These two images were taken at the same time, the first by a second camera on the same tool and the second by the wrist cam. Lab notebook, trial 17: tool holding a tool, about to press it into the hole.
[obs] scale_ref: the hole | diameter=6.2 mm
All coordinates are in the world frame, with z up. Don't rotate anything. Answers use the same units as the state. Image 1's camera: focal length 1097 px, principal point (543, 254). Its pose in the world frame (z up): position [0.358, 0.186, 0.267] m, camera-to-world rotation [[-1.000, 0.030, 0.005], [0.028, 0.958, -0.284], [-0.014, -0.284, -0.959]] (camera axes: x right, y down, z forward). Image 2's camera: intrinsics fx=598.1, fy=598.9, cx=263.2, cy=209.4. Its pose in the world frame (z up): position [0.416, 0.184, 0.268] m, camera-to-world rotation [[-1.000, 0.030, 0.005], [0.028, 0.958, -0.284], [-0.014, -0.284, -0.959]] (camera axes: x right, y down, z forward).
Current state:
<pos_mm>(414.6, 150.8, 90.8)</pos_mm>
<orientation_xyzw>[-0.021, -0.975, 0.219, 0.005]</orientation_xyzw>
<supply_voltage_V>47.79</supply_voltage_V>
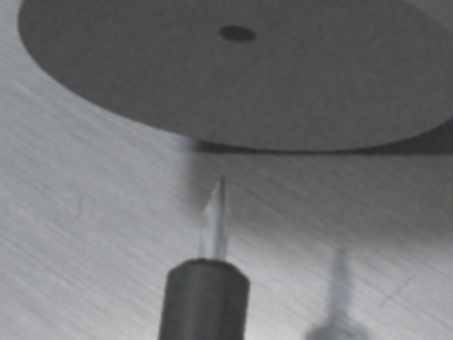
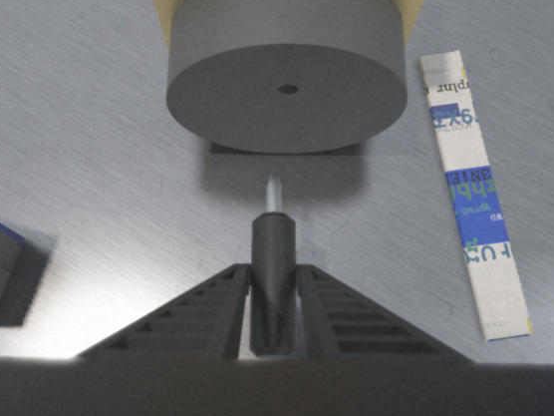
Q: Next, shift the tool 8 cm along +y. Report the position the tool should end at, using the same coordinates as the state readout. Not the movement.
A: (414.6, 230.8, 90.8)
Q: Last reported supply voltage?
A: 47.79 V
